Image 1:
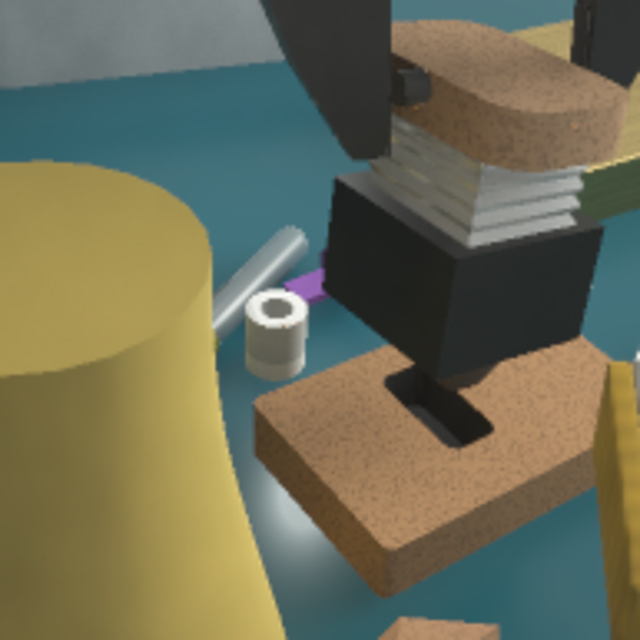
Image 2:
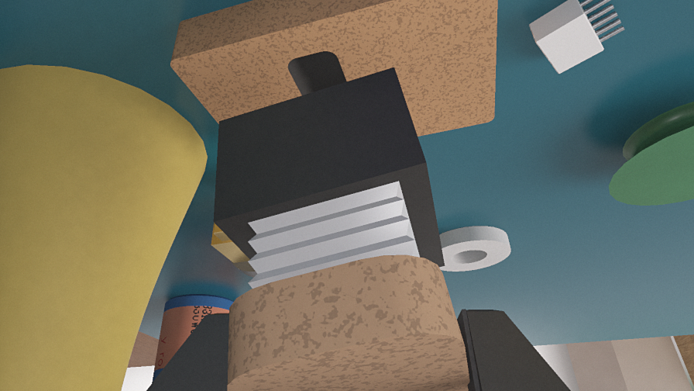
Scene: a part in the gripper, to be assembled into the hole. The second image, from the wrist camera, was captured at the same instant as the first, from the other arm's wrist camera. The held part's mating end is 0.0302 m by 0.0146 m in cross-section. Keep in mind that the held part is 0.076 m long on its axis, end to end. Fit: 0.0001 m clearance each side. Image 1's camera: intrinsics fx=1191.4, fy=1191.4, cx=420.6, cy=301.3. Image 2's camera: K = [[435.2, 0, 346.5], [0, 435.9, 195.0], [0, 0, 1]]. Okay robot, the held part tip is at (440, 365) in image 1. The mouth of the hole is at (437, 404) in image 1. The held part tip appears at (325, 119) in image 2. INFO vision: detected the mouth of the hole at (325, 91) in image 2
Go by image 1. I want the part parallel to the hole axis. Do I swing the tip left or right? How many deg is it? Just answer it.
right, 1 degree
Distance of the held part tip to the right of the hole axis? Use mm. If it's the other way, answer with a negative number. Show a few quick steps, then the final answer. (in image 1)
Tip at (440, 365), hole at (437, 404)
Gap along the axis ≈ 11.7 mm
Pushed straight in, it lands at (435, 402)
Its miss has a component of 2.6 px left
Scale that way ≈ 4.07 px/mm
Offset = 2.6 / 4.07 = 0.6 mm
=> -0.6
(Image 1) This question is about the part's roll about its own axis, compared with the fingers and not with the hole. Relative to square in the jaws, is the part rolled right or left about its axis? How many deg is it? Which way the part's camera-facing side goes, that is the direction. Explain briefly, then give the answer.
Across its tip, its midline runs from (423, 370) to (456, 361)
Square in the fingers, that would run from (420, 368) to (459, 363)
So it's rolled about 14° right
=> right, 14 degrees
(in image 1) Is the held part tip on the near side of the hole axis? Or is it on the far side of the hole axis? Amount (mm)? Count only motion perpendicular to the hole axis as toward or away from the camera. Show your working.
Image 1: tip at (440, 365), hole at (437, 404)
Image 2: tip at (325, 119), hole at (325, 91)
Let g be the gap along the axis, d the offset away from image 1's camera, and s the offset to the right in image 1
s ≈ -0.6 mm
In image 1 it looks 9.3 mm out along the axis: 0.75 g + 0.66 d = 9.3
In image 2 it looks 7.7 mm out along the axis: 0.72 g - 0.62 d + 0.31 s = 7.7
Solving: g = 11.7 mm, d = 0.8 mm
=> far side, 0.8 mm
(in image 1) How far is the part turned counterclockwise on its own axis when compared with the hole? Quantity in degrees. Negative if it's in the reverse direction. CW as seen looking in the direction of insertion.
-1
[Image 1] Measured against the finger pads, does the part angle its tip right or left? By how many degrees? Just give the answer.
left, 8 degrees
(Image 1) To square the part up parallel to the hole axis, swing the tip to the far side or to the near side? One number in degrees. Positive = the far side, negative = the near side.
9
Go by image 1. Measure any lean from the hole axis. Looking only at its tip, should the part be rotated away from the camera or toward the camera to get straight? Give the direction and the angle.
Away from the camera, 9°
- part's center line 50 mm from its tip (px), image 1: (473, 173)
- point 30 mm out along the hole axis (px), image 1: (451, 307)
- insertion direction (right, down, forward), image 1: [-0.10, 0.80, 0.60]
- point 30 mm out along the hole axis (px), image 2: (327, 173)
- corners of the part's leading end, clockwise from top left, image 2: (296, 97), (332, 86), (351, 138), (319, 147)
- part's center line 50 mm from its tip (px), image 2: (350, 272)
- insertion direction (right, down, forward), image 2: [-0.05, -0.86, 0.50]
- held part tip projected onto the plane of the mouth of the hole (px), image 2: (324, 89)
